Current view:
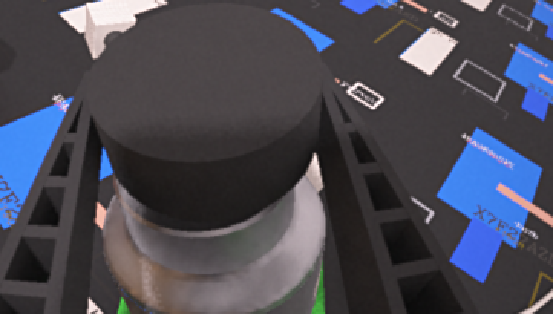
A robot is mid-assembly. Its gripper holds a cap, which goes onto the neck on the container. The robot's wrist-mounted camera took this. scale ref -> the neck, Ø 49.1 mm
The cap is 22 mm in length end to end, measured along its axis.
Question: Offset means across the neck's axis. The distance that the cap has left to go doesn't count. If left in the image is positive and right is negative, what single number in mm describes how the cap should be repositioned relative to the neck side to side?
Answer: +3.3 mm
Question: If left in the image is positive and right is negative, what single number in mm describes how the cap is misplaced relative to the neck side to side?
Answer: -3.3 mm
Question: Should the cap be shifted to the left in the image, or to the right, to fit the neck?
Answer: It should be shifted to the left.
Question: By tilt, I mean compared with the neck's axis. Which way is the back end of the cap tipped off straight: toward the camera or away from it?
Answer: The back end is tipped toward the camera.
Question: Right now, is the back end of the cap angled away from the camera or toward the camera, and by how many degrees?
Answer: Toward the camera, 5 degrees
